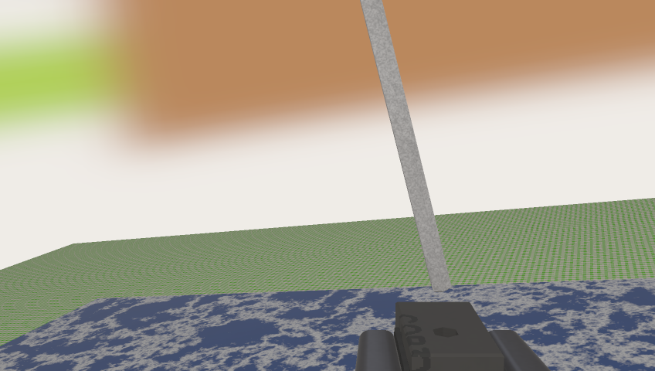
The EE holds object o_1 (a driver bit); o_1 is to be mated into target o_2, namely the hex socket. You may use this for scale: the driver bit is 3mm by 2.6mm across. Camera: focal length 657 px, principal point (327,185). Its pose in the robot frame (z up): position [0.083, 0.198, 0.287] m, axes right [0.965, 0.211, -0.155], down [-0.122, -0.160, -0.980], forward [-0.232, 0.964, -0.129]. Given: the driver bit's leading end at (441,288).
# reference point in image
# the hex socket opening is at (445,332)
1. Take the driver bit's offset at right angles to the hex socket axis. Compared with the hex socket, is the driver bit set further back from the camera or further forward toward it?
Further back

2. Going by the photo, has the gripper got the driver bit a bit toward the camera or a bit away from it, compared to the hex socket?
A bit away from the camera, 1.8 mm.

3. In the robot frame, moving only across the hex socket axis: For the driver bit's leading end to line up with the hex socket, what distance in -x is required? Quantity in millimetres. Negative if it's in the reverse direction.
-0.7

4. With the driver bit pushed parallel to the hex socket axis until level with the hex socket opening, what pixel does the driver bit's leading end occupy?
(440,327)

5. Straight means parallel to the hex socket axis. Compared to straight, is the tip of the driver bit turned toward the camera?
No

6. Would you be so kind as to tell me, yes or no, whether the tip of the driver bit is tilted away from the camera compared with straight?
Yes

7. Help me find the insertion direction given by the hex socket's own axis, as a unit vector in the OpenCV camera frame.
[0.00, 0.99, 0.16]

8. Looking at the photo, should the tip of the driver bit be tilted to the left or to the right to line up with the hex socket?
To the left.

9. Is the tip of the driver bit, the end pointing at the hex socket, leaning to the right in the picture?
Yes

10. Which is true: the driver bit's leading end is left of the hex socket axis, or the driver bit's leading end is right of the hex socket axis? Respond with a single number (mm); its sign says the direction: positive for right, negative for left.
-0.7

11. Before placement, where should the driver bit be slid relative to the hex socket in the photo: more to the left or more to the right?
It should be slid more to the right.

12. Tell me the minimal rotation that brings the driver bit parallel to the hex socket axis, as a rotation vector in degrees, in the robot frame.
[-7, 14, 1]

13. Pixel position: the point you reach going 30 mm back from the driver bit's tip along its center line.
(391,83)

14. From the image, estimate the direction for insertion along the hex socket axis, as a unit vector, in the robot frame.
[-0.16, 0.00, -0.99]

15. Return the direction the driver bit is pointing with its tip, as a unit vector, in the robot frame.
[0.09, 0.12, -0.99]

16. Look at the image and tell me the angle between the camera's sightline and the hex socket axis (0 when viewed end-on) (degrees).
68.3°

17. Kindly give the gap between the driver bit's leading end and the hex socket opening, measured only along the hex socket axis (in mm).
5.8 mm
